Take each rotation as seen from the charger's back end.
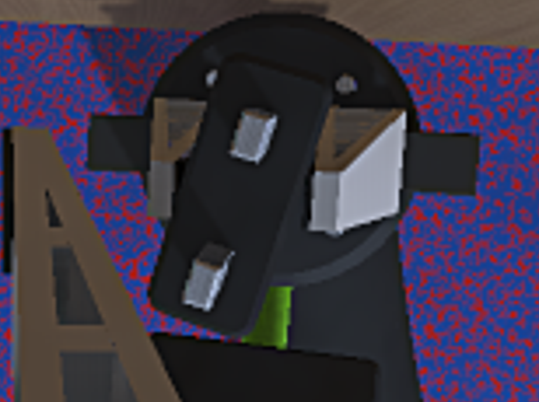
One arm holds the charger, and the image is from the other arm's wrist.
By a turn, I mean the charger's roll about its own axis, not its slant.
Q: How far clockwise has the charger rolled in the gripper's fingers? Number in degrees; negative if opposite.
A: -14
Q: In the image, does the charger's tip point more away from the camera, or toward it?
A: toward
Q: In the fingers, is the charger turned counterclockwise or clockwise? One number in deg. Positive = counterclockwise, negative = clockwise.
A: 14
